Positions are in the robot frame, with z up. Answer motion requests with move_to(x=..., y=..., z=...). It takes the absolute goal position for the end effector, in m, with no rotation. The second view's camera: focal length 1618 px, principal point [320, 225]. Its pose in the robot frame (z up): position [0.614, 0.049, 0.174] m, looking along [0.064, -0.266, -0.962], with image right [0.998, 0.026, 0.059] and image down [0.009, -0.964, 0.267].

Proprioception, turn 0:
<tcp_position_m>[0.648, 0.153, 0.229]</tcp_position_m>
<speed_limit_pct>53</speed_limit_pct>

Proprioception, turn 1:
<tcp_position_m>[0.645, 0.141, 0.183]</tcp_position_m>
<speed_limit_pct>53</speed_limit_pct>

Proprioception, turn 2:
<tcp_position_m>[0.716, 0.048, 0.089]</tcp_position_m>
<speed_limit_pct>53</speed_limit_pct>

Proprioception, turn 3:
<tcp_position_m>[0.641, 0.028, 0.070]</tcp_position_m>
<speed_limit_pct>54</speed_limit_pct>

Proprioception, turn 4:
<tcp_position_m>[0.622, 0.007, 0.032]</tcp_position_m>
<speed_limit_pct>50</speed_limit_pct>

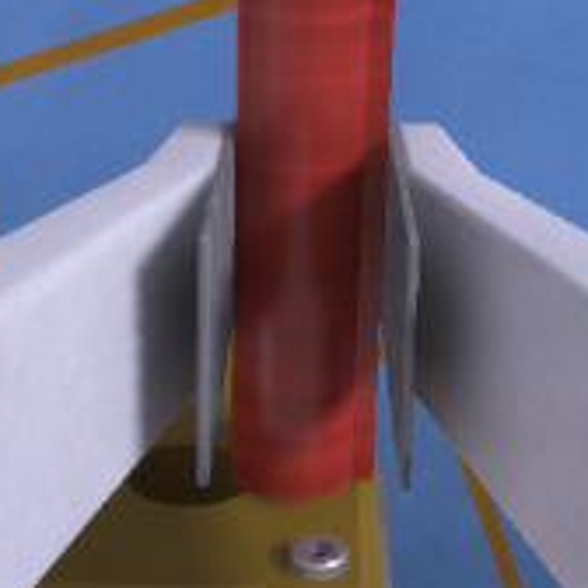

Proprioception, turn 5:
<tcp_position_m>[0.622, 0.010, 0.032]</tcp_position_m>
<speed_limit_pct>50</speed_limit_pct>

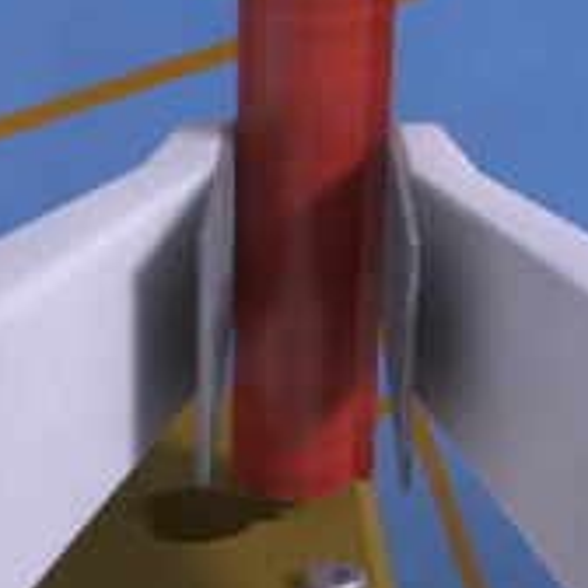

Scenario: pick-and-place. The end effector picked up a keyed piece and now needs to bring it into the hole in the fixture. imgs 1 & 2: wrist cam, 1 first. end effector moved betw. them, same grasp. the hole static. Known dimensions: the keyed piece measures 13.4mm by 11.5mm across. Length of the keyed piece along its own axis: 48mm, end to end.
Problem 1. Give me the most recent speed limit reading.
50%
